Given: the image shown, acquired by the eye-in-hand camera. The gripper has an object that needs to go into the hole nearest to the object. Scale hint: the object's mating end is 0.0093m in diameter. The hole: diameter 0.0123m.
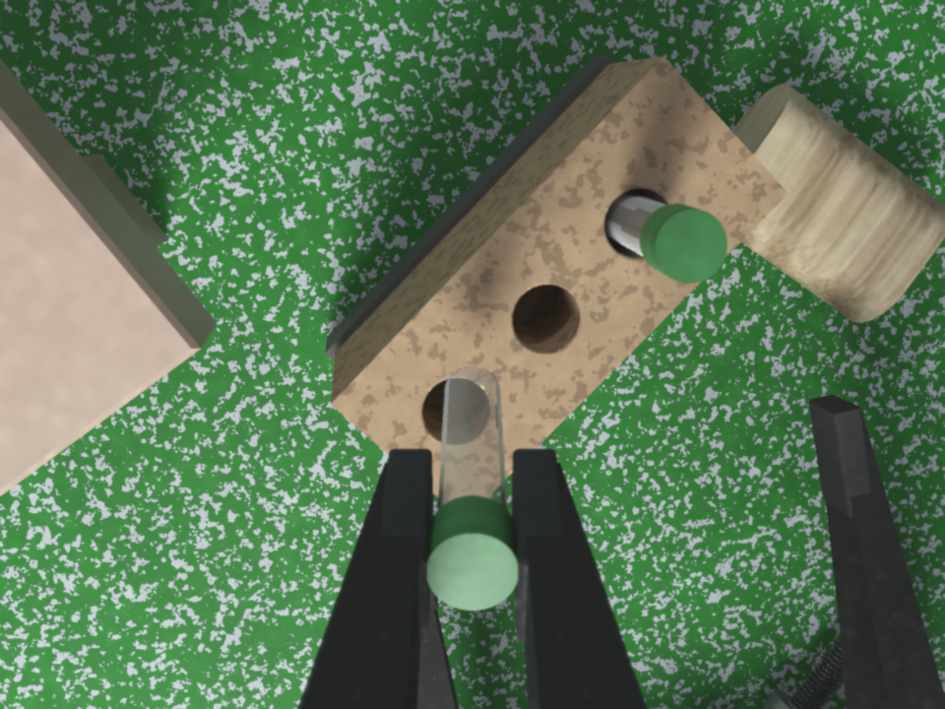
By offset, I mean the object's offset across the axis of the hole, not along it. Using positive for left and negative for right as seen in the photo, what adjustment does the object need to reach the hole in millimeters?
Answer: +3.9 mm
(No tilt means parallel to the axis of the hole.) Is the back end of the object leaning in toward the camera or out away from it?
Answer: away
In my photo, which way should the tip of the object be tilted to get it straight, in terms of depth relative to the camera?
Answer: Away from the camera
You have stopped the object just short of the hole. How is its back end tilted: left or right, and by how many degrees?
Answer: Left, 9°
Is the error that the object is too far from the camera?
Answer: No
